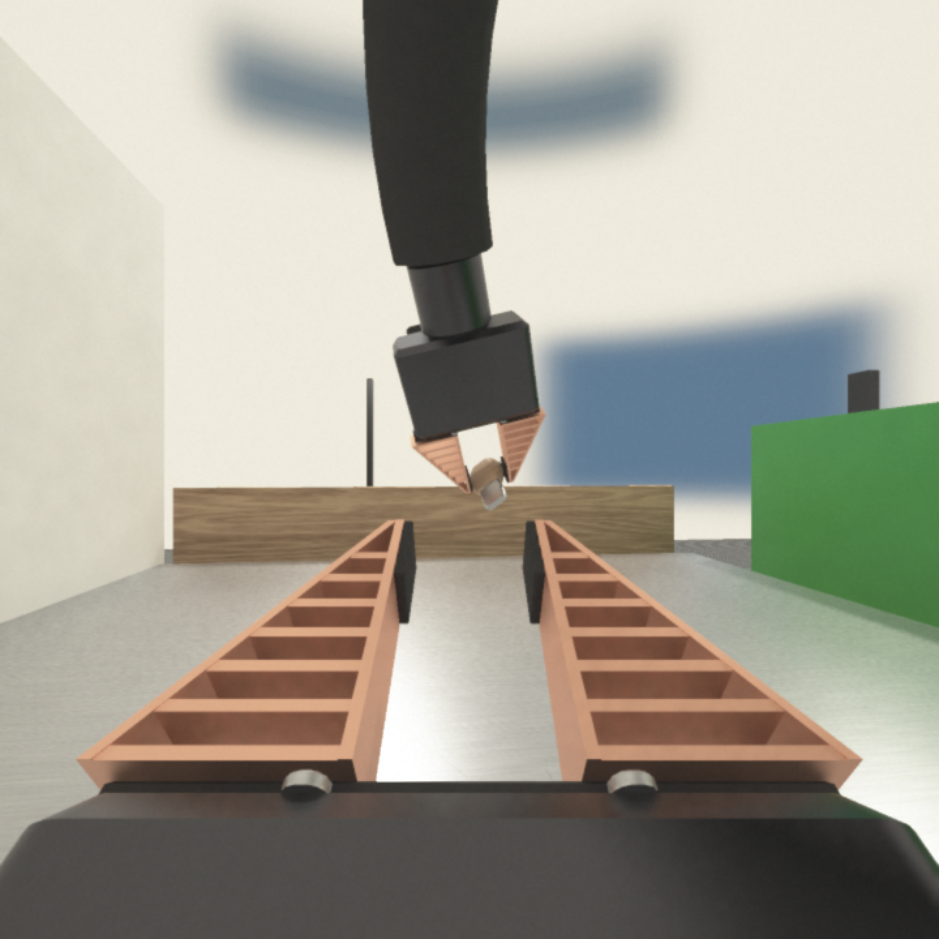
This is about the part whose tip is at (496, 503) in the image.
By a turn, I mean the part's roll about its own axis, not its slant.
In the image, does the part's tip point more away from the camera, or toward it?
toward
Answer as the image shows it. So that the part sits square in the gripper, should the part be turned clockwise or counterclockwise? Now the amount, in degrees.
27.1 deg clockwise
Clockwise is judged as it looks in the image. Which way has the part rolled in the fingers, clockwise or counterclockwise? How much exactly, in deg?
27.1 deg counterclockwise
